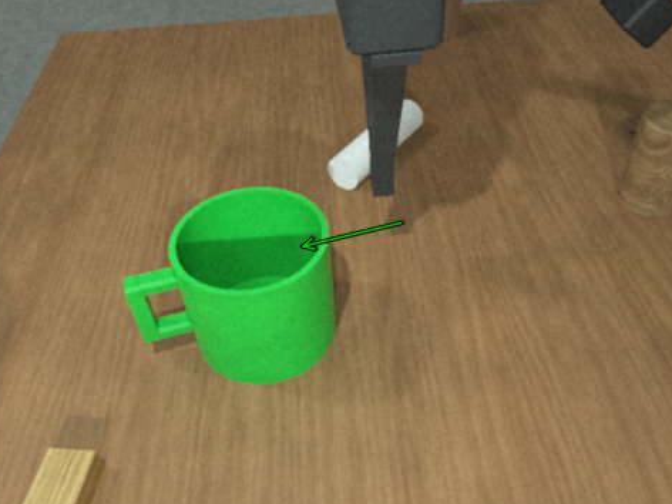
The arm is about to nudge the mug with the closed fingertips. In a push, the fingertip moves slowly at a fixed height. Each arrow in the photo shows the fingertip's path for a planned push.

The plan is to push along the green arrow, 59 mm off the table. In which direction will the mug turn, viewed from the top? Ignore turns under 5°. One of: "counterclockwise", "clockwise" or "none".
none
